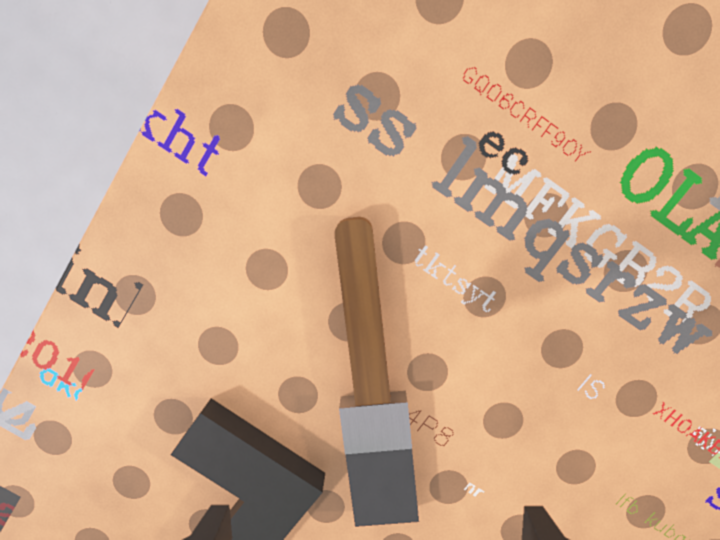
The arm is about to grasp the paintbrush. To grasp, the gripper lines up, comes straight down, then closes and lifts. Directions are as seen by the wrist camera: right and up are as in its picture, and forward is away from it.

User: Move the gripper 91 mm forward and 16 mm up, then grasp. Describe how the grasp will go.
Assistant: It's held firmly, and lifts cleanly.

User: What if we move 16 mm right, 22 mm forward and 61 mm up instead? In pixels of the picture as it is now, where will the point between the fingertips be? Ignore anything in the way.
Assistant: [415, 330]

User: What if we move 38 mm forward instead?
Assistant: [372, 472]

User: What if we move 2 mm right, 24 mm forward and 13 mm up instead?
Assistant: [379, 454]

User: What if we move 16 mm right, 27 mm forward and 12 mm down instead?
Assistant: [415, 515]
